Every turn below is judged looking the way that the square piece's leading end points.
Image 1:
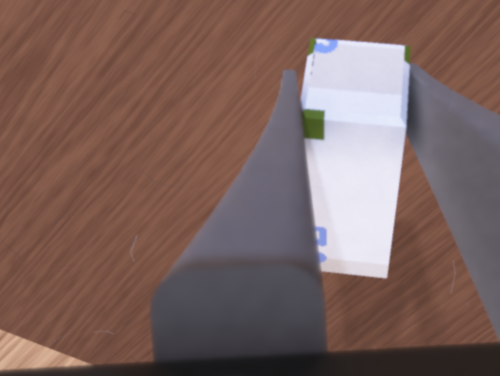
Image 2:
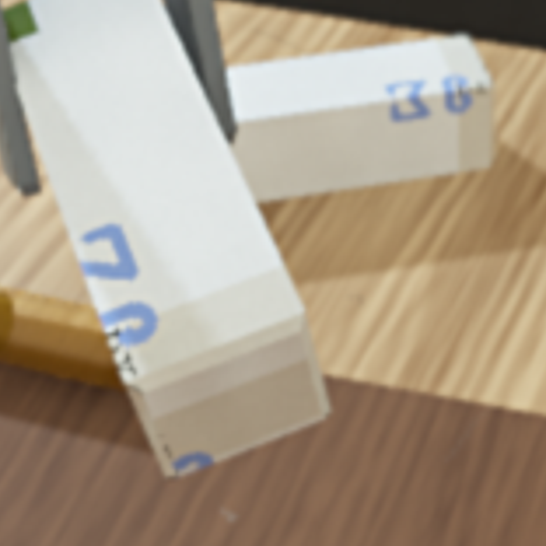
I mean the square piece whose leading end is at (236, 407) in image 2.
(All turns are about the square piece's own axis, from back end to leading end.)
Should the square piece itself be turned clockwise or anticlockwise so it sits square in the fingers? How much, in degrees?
anticlockwise, 10.0 degrees
